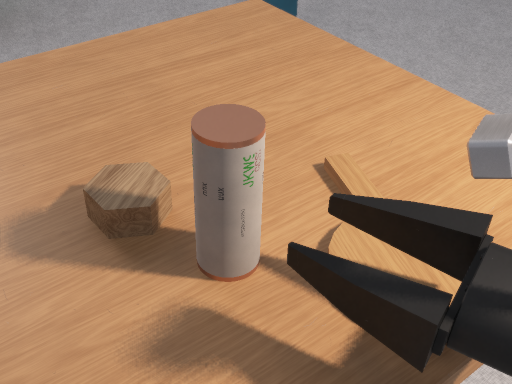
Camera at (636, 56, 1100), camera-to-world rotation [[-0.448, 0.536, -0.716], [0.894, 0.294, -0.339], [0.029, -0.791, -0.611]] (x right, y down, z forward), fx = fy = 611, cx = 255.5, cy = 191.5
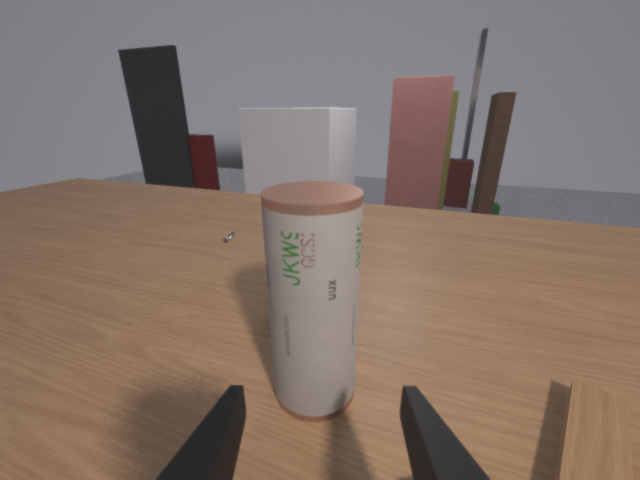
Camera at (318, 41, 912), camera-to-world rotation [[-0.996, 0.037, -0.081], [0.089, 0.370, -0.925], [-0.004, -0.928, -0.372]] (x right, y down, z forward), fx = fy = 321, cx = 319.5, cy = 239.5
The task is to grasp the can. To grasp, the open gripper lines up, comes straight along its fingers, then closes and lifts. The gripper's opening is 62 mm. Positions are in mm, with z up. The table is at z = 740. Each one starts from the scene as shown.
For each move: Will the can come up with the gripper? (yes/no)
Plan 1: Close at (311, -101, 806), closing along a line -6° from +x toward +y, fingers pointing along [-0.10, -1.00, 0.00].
no
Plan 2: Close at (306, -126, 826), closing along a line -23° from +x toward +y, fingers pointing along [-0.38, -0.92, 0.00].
yes
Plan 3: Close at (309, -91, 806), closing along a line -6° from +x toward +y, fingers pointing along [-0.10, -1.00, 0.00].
no
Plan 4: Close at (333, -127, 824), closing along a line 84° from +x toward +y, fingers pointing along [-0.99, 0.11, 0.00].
no
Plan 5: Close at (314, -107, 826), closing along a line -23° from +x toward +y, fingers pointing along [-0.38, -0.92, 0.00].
no
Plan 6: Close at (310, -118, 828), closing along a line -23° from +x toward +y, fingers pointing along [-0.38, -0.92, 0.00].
yes
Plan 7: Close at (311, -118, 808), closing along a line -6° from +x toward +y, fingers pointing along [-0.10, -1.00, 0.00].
yes
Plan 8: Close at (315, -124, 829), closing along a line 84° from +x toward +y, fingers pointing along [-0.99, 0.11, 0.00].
yes
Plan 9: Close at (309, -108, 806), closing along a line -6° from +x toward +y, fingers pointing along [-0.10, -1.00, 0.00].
no
